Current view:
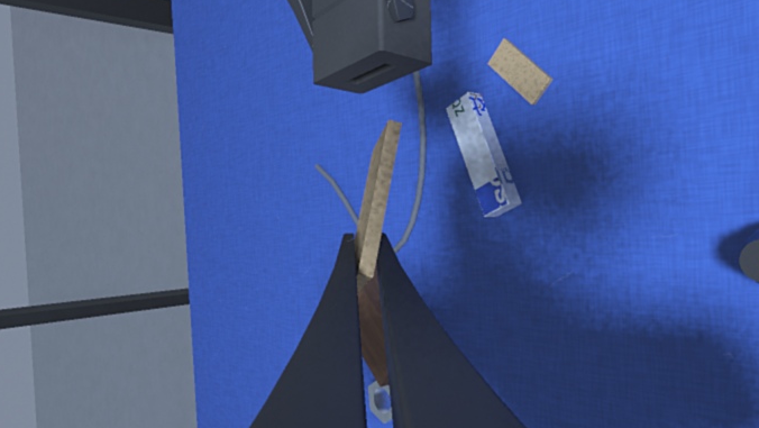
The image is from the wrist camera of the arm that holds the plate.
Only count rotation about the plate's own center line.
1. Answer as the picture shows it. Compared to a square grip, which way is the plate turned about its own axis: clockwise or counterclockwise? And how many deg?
Clockwise, 11°

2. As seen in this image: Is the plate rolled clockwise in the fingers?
Yes
